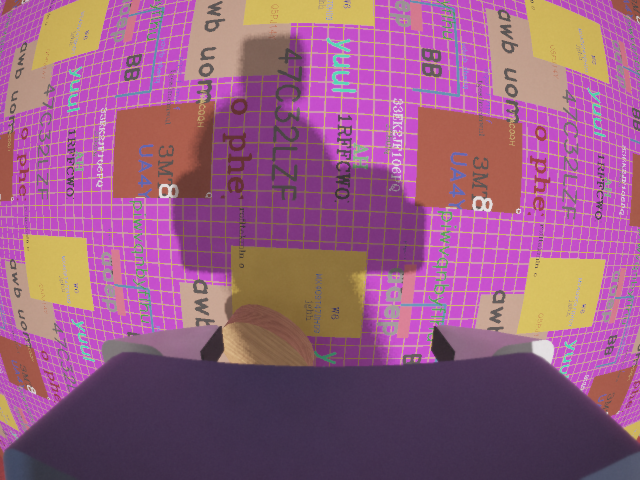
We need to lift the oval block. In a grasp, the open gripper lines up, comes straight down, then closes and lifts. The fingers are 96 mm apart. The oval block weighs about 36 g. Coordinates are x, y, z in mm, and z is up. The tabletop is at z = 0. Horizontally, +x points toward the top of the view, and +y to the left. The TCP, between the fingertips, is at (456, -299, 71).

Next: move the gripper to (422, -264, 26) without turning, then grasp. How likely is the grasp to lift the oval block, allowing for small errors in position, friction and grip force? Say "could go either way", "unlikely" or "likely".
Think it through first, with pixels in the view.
Open fingertips: (197, 351) and (348, 357)
Their height above the table: 26 mm
Way in: clear.
The fingers overlap it by 6 mm from their tips.
Width at the pads: 52 mm
Once gripped, the pads press on it about 10° from head-on.
Weight: about 36 g
Center of mass: (270, 349), 0 mm horizontally from the middle of where it's gripped
The pads can hold that.
Answer: likely

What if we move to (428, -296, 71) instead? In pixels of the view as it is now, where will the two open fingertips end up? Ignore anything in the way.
(223, 386) and (418, 388)

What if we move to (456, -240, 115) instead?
(67, 364) and (294, 397)

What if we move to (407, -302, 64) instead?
(241, 411) and (419, 411)

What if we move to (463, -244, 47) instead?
(144, 299) and (312, 306)

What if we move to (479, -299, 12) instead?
(249, 262) and (406, 262)

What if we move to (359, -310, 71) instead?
(262, 478) and (423, 476)

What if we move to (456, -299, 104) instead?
(198, 374) and (456, 374)

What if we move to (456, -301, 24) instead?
(248, 304) and (410, 304)
